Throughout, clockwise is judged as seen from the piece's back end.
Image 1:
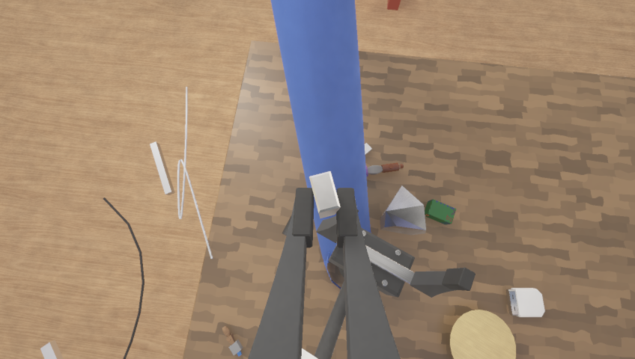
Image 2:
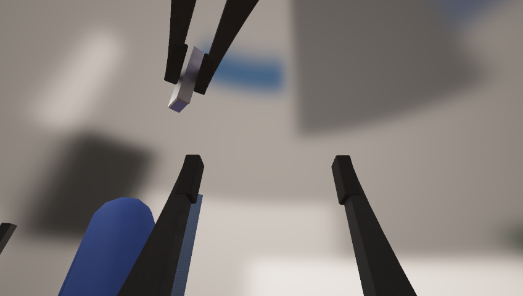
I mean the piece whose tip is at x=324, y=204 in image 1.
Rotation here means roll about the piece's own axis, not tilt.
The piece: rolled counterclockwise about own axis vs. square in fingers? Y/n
Yes
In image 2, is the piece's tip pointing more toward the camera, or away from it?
Toward
